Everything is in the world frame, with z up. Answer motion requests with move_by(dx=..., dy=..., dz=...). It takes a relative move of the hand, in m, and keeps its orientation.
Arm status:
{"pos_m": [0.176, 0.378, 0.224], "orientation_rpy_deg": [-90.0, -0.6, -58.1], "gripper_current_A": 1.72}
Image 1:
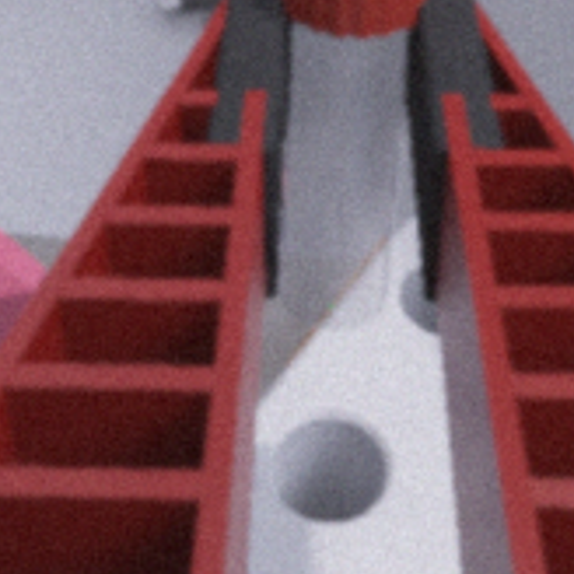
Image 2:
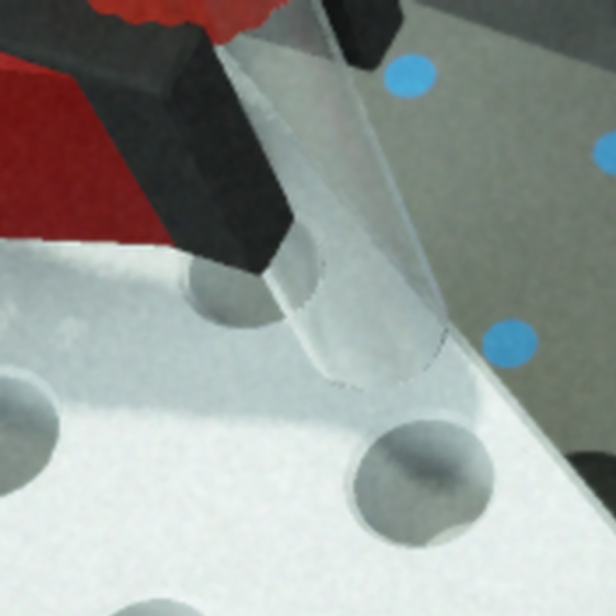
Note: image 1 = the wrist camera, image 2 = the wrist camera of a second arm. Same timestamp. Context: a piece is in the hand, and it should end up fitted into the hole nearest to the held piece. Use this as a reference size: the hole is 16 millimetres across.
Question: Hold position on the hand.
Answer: move_by(dx=0.000, dy=0.000, dz=0.000)
